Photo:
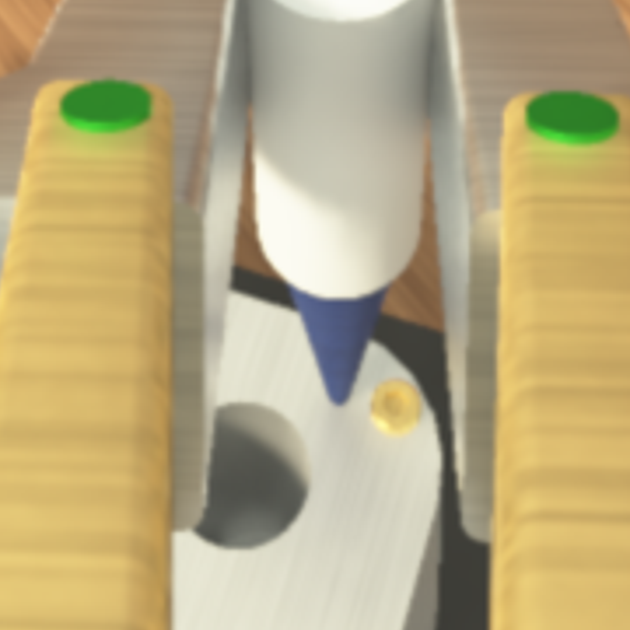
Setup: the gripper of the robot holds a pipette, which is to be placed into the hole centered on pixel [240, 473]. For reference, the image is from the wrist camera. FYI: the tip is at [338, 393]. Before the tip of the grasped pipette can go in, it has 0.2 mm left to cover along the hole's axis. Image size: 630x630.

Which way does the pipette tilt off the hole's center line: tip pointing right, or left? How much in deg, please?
Left, 1.4°

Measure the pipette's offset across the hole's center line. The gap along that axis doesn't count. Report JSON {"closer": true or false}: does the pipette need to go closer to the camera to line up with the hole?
{"closer": true}

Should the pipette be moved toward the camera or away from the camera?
toward the camera

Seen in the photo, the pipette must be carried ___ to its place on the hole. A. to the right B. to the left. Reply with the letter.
B
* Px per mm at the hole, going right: 11.6
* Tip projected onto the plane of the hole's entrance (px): [339, 394]
